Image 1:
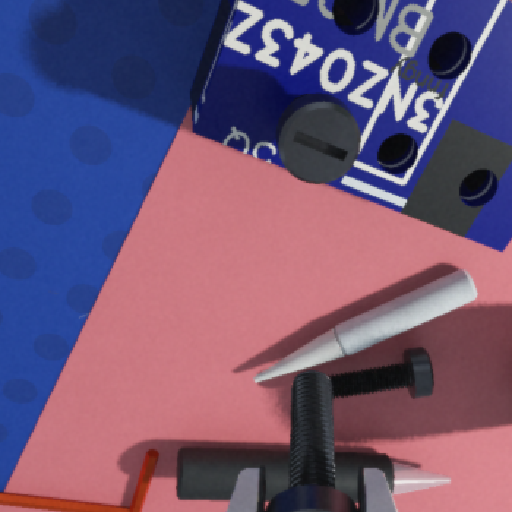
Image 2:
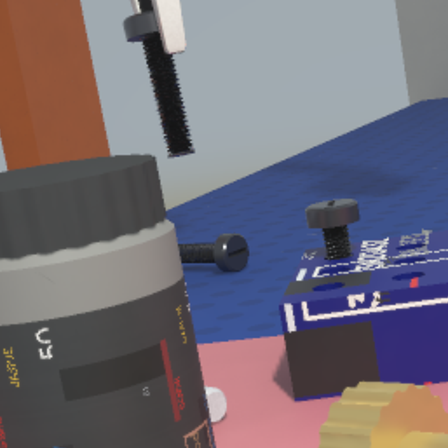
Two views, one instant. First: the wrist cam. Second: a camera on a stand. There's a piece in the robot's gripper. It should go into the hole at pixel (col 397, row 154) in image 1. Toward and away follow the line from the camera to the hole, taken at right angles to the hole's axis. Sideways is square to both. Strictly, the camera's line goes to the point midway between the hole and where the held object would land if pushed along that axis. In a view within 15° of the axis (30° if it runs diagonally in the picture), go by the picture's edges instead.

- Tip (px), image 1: [311, 384]
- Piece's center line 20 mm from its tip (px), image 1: [311, 459]
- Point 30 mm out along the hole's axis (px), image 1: [438, 220]
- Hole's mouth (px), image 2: [334, 270]
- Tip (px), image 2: [181, 155]
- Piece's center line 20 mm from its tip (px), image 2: [165, 82]
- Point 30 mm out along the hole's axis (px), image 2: [316, 161]
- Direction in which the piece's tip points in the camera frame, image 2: [0.20, 0.97, 0.12]
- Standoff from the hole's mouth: 35.9 mm
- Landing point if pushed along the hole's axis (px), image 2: [205, 282]
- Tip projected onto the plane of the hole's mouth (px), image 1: [288, 286]
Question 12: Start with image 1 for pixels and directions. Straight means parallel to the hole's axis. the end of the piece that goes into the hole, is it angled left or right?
right
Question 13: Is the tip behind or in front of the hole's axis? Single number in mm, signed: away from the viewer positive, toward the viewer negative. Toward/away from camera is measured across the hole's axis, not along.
+19.9
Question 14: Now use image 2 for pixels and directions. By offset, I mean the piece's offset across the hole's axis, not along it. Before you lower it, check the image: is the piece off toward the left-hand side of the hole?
Yes
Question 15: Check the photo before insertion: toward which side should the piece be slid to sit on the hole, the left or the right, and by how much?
The right, 35.5 mm
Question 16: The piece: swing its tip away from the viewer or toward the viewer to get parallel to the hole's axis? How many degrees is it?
8° away
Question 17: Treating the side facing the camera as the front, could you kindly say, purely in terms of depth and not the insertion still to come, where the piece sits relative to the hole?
Behind it
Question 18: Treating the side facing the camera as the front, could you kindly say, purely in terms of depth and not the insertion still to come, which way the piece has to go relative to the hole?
Toward the front
